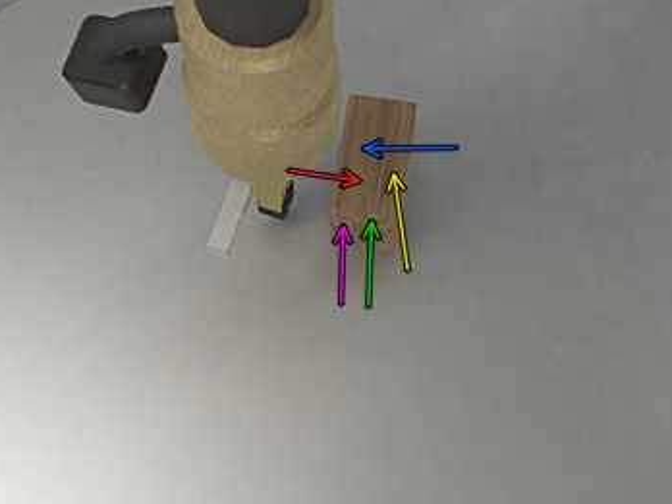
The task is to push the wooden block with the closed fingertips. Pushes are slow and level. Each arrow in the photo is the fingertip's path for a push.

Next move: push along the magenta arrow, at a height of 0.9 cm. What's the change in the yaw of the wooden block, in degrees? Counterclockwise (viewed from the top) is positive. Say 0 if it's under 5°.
-12
